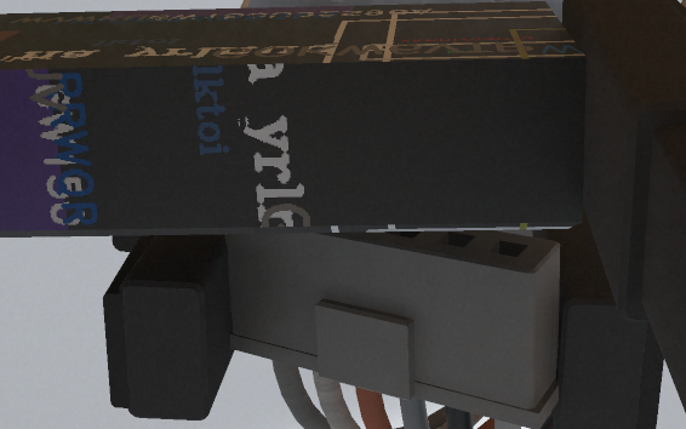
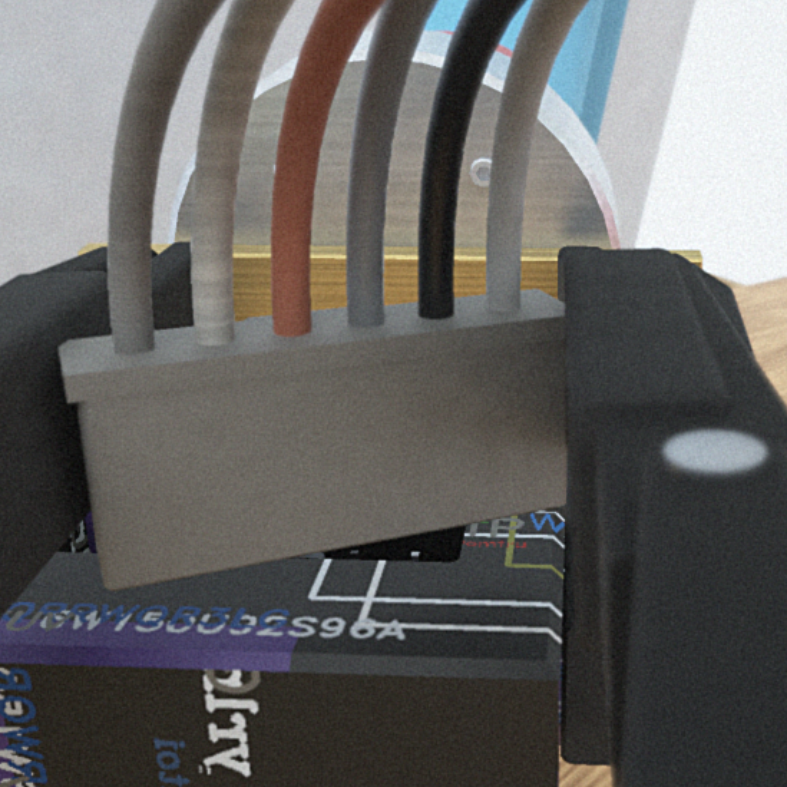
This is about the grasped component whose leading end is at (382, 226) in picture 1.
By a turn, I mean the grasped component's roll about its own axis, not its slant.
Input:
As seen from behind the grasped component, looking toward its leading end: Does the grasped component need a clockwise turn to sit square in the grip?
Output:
yes

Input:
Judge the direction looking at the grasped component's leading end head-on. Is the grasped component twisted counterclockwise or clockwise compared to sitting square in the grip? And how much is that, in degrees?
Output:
clockwise, 25 degrees

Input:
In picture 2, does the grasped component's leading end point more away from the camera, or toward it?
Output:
away
